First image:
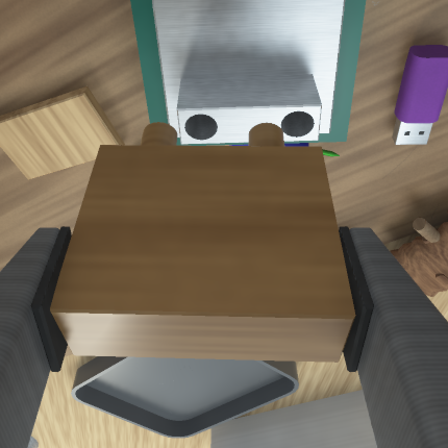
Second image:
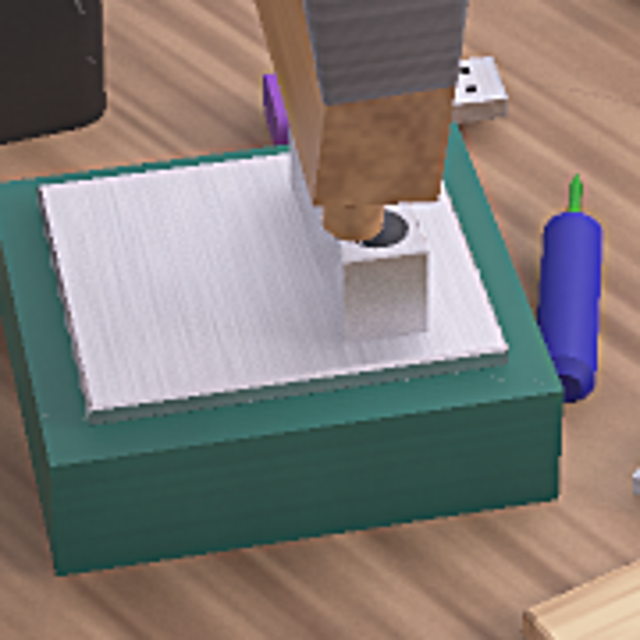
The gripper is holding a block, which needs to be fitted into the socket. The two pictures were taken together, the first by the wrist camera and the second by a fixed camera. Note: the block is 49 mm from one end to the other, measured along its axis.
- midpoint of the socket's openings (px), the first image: (249, 125)
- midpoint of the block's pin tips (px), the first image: (213, 133)
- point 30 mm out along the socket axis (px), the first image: (255, 210)
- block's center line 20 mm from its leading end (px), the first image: (209, 198)
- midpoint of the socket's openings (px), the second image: (357, 172)
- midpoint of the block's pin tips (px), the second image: (334, 165)
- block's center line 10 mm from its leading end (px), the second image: (341, 111)
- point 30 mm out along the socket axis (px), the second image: (358, 8)
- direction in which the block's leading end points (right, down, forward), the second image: [-0.11, 0.84, 0.53]
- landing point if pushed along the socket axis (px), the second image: (333, 217)
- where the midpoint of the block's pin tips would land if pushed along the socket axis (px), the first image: (213, 110)
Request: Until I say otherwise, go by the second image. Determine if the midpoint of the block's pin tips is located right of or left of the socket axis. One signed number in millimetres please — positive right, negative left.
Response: -3.4
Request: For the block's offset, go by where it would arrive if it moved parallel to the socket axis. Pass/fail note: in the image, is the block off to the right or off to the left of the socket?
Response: Off to the left
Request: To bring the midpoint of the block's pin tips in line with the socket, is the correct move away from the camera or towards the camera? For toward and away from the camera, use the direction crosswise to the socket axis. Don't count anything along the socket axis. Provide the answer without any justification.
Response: away
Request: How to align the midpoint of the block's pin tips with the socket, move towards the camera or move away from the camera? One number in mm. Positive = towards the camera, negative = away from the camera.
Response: -10.6
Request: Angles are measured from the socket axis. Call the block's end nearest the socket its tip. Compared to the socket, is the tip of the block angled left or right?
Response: Left.
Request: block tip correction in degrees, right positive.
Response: 5.7
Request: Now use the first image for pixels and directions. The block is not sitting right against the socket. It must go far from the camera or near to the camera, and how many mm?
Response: Far from the camera, by 5.5 mm.
